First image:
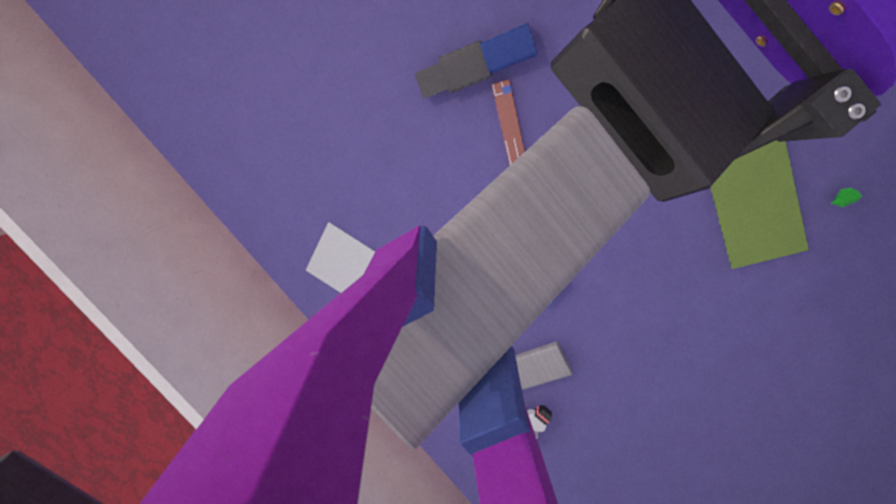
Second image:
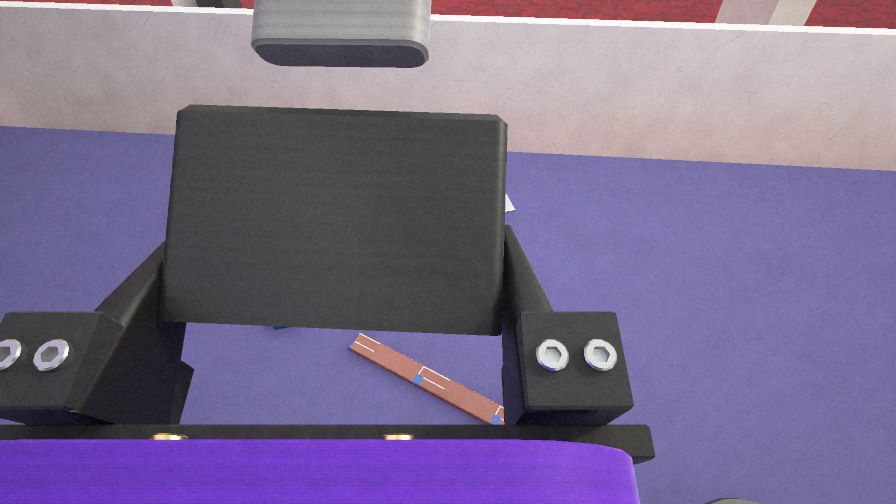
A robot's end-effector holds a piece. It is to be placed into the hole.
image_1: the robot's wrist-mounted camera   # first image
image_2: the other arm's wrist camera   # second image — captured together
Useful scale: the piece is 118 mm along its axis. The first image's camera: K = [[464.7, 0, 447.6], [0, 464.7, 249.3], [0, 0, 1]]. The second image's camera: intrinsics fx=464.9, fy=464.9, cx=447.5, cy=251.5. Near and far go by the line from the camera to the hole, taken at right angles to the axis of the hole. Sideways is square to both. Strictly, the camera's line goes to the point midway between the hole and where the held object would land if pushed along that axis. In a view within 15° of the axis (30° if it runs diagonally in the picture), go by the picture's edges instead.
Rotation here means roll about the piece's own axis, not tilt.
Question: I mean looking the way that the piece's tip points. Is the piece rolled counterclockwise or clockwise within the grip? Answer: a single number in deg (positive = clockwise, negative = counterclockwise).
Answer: -17
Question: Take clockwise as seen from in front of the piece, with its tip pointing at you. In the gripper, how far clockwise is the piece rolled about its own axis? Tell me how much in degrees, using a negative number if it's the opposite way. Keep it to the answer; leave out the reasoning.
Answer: 17
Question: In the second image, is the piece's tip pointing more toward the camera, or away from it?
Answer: Toward
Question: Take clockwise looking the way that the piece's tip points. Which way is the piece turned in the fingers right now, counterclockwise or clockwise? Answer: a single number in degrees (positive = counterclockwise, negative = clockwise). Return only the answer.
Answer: 17
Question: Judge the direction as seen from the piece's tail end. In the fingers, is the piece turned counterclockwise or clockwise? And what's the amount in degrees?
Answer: Counterclockwise, 17°
